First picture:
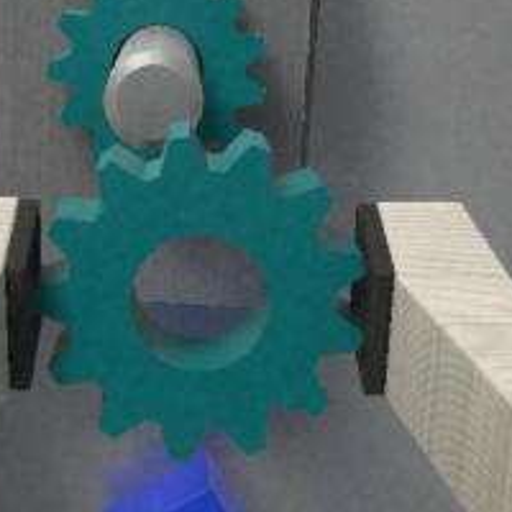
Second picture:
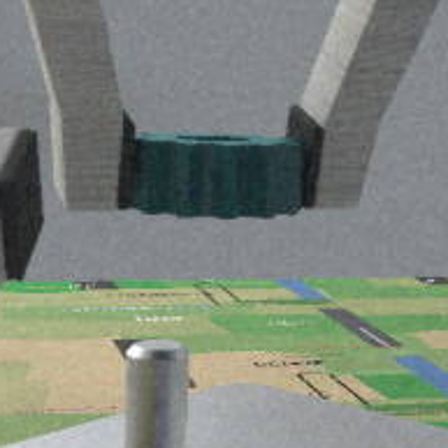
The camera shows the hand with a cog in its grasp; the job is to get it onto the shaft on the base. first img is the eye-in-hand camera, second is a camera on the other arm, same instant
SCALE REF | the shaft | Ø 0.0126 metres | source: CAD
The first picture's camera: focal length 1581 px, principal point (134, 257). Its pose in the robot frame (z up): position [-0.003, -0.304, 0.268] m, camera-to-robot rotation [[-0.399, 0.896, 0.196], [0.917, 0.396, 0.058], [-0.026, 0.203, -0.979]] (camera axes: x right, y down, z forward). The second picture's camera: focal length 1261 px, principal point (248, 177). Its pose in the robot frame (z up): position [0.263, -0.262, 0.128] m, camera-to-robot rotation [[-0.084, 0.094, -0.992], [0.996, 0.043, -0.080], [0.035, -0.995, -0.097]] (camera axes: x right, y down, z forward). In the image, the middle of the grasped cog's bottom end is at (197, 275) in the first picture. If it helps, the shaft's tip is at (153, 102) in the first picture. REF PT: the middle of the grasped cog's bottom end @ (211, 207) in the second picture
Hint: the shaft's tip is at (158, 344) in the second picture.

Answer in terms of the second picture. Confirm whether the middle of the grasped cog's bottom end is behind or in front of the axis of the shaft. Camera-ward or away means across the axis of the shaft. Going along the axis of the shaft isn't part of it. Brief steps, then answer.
Leading end at (211, 207), shaft at (158, 344)
Gap along the axis ≈ 29.8 mm
Pushed straight on, it lands at (206, 362)
Its miss has a component of 16.6 px toward the viewer
Scale that way ≈ 1.21 px/mm
Offset = 16.6 / 1.21 = 13.7 mm
So: In front

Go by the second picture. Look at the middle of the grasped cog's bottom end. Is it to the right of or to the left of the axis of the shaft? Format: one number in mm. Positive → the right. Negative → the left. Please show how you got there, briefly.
Leading end at (211, 207), shaft at (158, 344)
Gap along the axis ≈ 29.8 mm
Pushed straight on, it lands at (206, 362)
Its miss has a component of 48.7 px to the right
Scale that way ≈ 5.13 px/mm
Offset = 48.7 / 5.13 = 9.5 mm
So: 9.5

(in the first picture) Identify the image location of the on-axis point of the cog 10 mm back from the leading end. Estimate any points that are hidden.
(199, 296)

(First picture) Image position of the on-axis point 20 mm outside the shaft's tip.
(150, 121)

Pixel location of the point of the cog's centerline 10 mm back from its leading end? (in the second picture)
(213, 154)

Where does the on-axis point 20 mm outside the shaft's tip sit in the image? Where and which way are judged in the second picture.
(161, 246)

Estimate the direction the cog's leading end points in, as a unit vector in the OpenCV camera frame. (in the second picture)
[-0.03, 0.99, 0.10]

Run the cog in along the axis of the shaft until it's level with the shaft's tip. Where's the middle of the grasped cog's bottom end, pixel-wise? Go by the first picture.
(194, 225)
